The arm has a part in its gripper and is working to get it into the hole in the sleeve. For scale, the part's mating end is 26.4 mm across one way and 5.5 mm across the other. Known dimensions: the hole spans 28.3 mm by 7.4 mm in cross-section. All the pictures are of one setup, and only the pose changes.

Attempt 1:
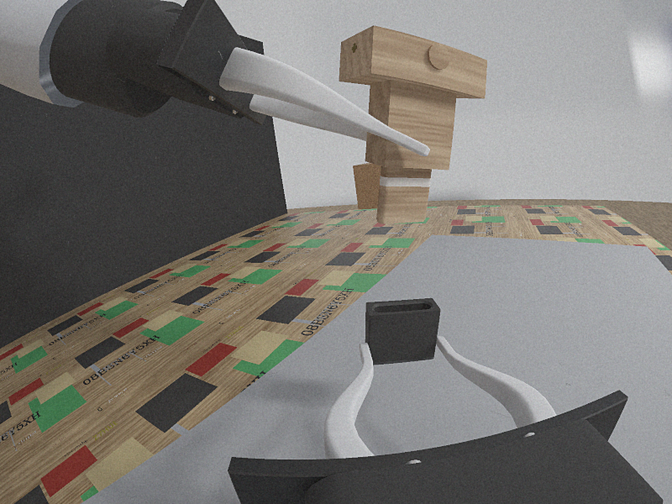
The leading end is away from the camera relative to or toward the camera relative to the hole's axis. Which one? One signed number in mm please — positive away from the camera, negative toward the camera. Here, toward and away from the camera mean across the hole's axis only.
+9.0
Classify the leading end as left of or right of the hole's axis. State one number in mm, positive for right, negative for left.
-2.4
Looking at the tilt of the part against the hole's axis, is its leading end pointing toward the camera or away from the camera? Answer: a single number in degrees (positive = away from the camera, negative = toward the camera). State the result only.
+4
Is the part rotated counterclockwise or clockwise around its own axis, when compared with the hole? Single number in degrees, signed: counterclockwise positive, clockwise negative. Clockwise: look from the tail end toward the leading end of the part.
+19
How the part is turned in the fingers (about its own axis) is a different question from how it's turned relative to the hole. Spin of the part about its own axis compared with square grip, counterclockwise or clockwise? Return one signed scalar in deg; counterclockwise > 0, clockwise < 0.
+19
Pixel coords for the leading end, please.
x=401, y=221
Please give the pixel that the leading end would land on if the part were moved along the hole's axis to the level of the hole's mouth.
x=398, y=298
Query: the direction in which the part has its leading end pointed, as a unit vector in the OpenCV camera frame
[-0.05, 0.92, 0.39]
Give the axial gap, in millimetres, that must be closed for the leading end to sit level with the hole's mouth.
39.5 mm

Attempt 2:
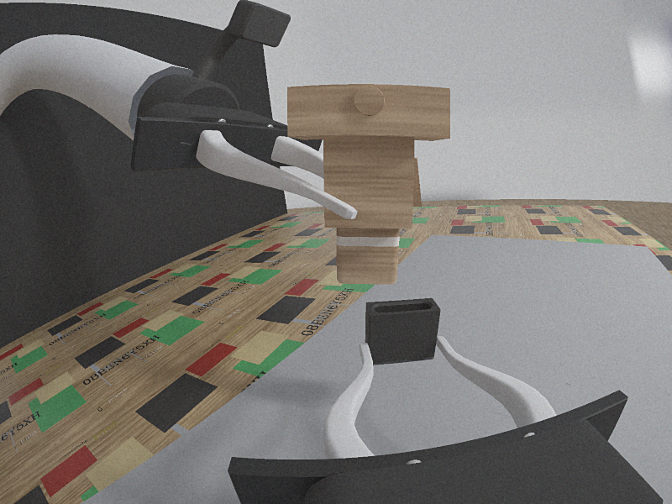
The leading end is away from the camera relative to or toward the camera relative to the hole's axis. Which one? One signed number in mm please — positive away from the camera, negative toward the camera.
-8.3
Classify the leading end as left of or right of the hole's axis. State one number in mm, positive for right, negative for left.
-17.0
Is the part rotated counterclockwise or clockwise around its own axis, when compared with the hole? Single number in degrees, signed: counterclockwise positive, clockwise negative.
-7
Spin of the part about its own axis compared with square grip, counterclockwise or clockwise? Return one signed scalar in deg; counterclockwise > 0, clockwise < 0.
+29
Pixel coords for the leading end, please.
x=366, y=281
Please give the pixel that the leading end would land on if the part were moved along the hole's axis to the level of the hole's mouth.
x=366, y=313
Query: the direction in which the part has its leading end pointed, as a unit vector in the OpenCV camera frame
[0.01, 0.95, 0.30]
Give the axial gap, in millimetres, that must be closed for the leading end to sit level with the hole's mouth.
16.0 mm

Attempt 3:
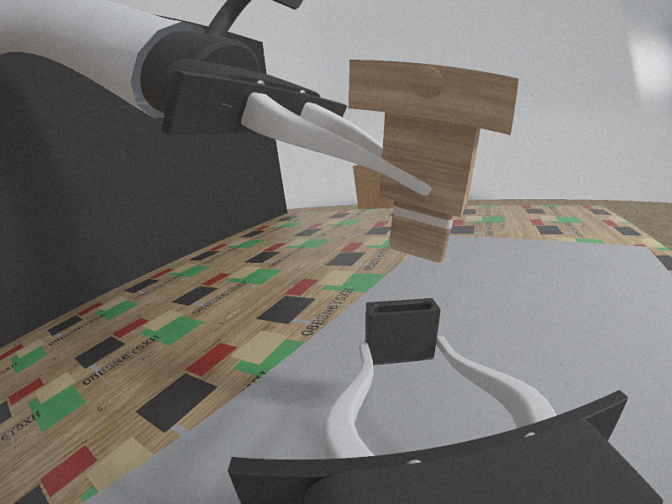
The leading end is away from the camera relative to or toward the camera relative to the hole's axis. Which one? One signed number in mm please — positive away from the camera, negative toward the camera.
+1.2
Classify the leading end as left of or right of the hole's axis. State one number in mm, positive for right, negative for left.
+4.6
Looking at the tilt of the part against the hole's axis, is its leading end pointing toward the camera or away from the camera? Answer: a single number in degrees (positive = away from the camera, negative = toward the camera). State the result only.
+14
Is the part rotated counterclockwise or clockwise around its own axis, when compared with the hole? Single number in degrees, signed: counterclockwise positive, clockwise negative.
-33
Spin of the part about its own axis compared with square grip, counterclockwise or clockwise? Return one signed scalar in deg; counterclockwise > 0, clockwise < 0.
-2
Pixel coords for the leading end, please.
x=415, y=253
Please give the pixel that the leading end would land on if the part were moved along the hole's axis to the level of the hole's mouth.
x=412, y=305
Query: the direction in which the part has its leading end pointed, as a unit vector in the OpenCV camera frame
[-0.02, 0.85, 0.53]
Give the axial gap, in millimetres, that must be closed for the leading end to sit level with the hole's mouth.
26.7 mm
